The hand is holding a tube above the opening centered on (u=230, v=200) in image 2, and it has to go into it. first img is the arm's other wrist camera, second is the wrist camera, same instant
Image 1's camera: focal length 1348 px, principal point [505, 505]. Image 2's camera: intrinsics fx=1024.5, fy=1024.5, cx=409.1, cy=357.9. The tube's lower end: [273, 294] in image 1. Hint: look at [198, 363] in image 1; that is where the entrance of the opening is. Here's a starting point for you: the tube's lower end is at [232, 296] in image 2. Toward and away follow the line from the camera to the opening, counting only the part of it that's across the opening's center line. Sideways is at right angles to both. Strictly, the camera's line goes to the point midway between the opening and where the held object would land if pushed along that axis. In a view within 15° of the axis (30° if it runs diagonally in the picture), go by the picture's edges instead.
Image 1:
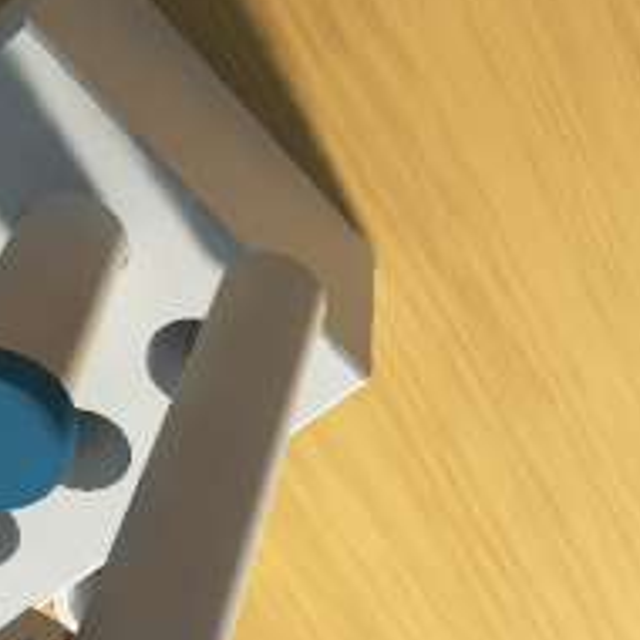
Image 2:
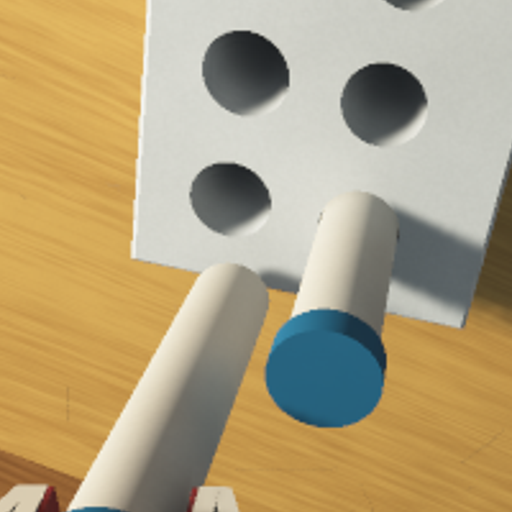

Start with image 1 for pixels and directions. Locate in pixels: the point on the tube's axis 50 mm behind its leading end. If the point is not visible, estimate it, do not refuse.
[183, 555]
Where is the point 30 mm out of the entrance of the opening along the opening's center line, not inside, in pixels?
[168, 491]
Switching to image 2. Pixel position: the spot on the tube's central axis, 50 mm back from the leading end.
[167, 437]
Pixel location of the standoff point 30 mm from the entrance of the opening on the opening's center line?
[189, 285]
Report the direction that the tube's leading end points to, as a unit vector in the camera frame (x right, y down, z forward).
[0.02, -0.44, 0.90]
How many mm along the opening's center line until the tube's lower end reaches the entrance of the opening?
4.2 mm
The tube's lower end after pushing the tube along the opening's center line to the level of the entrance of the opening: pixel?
[236, 285]
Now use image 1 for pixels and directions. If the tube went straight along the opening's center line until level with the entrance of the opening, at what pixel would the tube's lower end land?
[276, 279]
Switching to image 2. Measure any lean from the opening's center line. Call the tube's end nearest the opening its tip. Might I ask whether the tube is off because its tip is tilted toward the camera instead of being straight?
No
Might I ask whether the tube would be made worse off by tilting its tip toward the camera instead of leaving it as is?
No
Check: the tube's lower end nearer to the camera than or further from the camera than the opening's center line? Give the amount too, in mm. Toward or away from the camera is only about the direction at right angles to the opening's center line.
further, 15.7 mm
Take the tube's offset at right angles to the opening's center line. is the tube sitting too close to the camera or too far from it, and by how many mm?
too far from the camera, 15.7 mm
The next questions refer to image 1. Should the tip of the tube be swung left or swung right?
It should be swung left.
